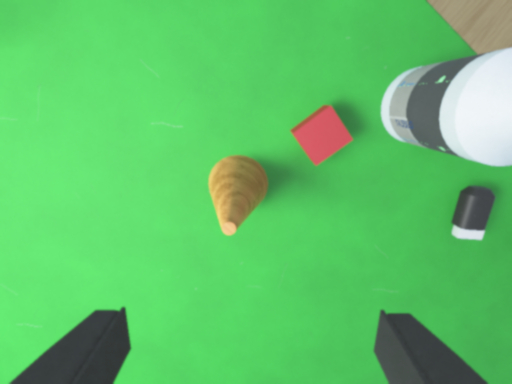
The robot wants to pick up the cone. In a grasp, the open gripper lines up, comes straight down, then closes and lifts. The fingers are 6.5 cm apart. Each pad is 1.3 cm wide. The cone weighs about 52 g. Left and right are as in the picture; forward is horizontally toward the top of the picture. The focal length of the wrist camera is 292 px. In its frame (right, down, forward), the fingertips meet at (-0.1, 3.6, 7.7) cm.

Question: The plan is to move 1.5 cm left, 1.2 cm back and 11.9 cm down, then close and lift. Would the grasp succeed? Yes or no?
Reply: Yes
